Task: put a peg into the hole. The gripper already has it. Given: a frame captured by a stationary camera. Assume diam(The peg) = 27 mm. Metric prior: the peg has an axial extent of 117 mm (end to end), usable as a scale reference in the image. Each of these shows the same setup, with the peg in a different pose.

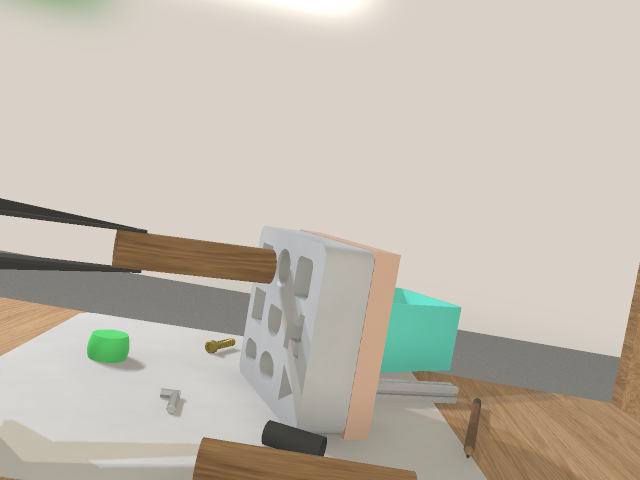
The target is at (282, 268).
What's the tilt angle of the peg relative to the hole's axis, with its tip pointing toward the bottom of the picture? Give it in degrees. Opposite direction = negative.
0

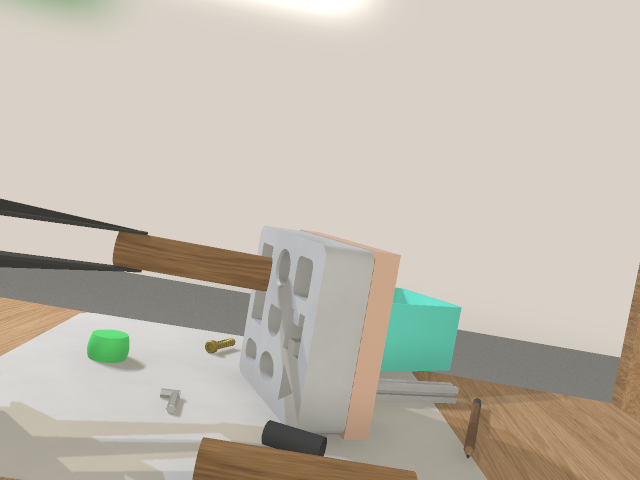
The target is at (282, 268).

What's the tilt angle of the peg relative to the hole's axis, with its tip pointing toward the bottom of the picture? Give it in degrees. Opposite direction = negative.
4

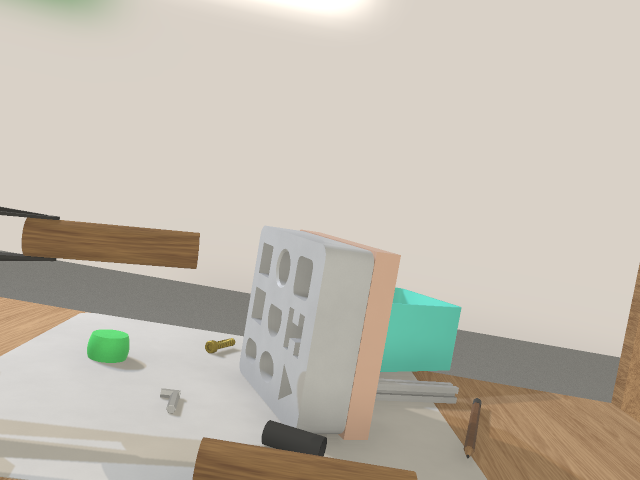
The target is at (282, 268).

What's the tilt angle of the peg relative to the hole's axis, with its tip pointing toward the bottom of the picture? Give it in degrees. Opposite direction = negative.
-2

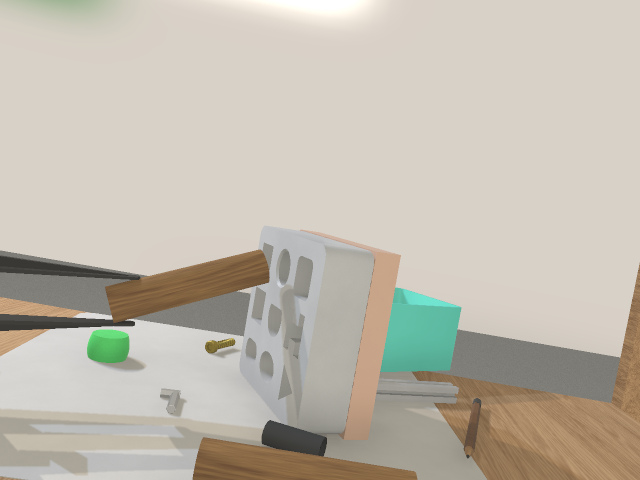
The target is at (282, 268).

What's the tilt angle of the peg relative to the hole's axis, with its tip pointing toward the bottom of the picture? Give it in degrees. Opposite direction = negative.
-20

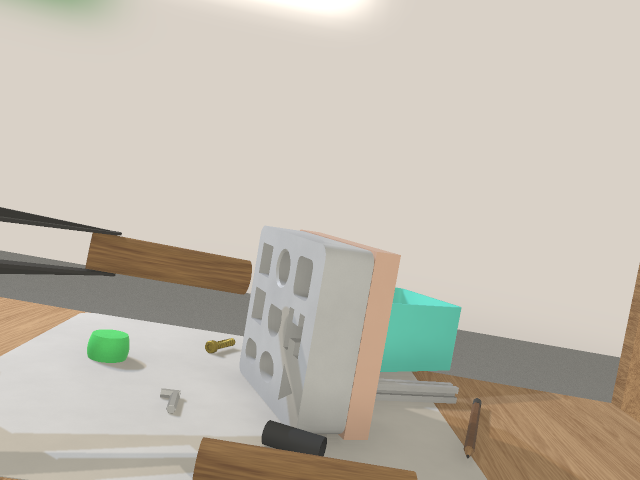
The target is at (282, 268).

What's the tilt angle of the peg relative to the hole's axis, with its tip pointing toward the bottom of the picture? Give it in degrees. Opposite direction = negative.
4

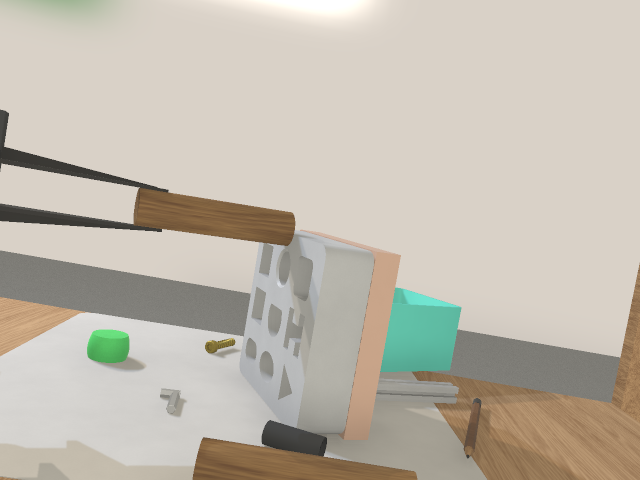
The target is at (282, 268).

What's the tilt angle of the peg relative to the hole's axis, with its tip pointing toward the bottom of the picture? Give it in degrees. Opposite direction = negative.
0

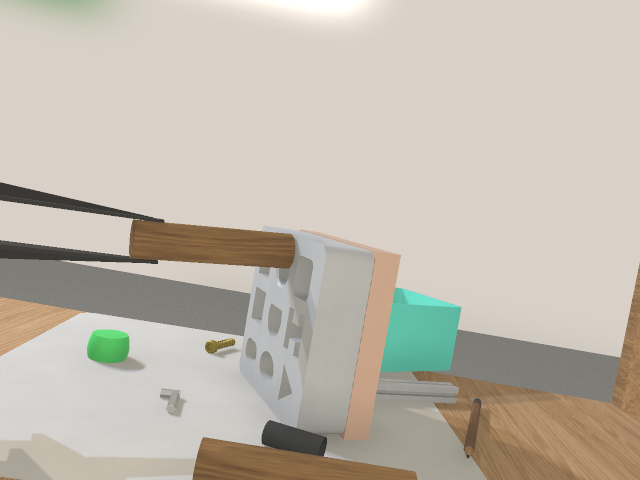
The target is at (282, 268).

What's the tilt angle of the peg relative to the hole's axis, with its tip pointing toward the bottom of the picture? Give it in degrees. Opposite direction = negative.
-3

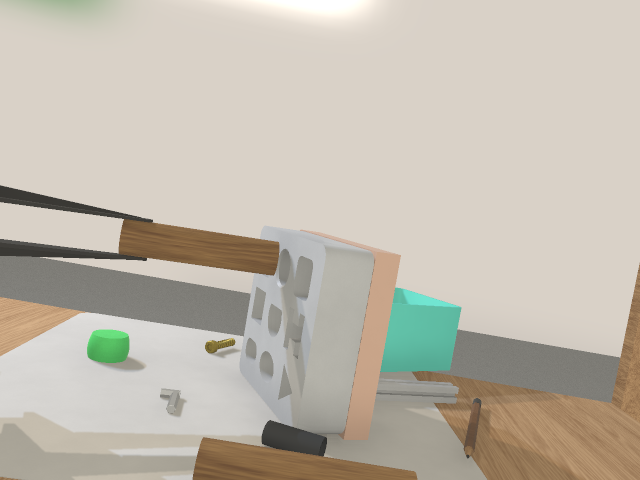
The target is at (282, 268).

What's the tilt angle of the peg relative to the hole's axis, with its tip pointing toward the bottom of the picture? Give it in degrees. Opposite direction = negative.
1
